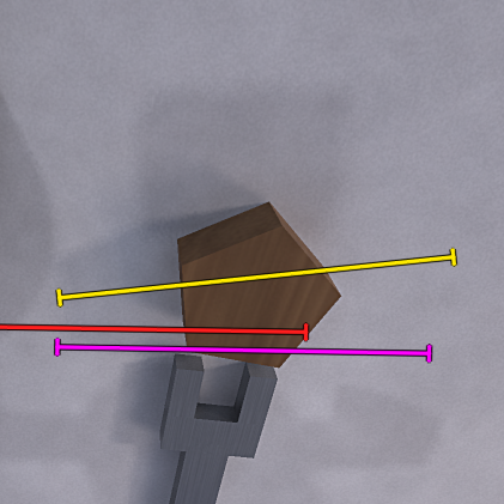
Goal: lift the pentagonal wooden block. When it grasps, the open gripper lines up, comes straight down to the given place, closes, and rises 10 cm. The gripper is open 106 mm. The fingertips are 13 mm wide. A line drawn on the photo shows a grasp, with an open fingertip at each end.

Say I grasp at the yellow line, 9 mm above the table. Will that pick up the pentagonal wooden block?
Yes.
